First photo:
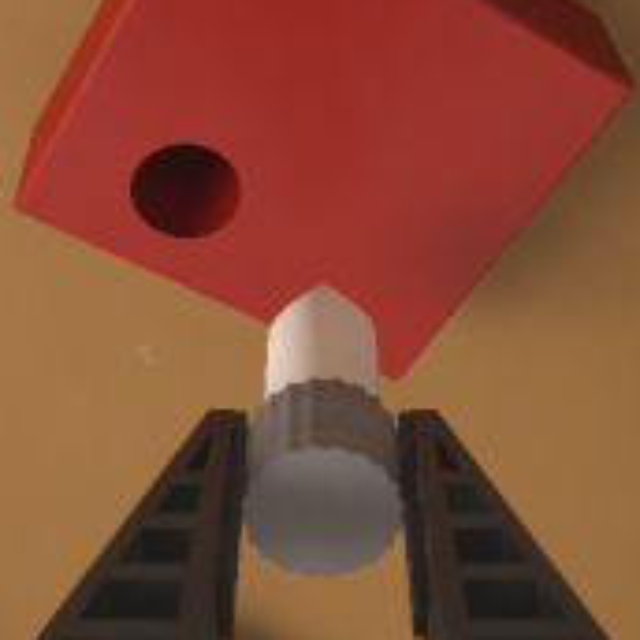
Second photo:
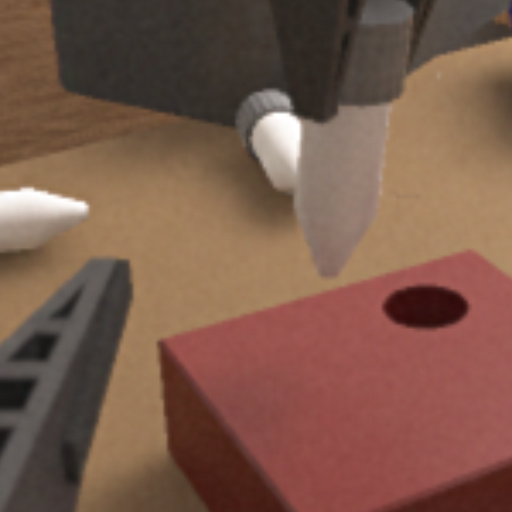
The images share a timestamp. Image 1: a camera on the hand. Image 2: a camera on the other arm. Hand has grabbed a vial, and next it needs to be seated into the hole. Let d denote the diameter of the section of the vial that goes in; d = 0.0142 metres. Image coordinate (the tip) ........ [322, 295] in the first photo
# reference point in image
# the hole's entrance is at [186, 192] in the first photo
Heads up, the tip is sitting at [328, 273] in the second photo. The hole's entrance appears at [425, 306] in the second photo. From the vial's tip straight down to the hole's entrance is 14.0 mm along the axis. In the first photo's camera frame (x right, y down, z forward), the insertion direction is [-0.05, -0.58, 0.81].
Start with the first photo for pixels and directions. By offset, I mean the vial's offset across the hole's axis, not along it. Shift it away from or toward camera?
Toward
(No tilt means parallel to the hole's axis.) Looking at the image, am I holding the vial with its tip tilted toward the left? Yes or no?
No
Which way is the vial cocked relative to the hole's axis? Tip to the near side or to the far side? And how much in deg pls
far side, 6.8 degrees
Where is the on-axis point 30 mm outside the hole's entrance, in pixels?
[178, 316]
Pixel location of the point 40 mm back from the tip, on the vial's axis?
[322, 466]
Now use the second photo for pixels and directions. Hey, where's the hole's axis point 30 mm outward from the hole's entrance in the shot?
[425, 158]
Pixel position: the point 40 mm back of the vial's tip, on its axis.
[352, 56]
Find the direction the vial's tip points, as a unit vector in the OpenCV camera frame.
[-0.11, 0.91, 0.40]
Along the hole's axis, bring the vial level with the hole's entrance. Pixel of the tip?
[330, 343]
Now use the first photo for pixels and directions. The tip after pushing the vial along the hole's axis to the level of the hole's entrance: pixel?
[317, 240]
